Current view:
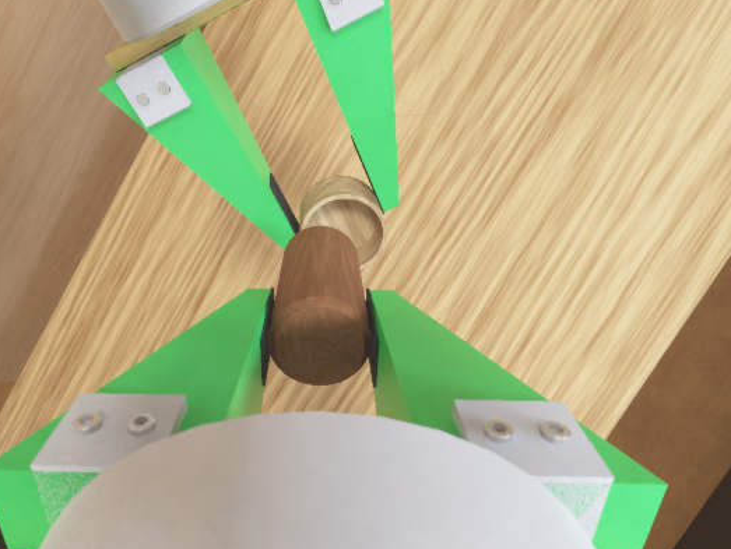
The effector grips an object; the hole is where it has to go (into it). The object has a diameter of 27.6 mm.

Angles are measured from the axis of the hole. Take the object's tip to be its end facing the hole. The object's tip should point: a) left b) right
a
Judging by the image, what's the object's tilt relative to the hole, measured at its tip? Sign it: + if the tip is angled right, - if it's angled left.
2°
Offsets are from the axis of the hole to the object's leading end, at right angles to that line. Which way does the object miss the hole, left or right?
left
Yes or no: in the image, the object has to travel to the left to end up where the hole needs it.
No
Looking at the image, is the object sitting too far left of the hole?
Yes
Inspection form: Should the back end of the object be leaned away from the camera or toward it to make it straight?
The back end should be leaned 6° away from the camera.
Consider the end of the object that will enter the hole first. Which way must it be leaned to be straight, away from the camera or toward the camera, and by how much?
Toward the camera, 6°
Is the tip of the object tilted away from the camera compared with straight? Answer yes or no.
yes
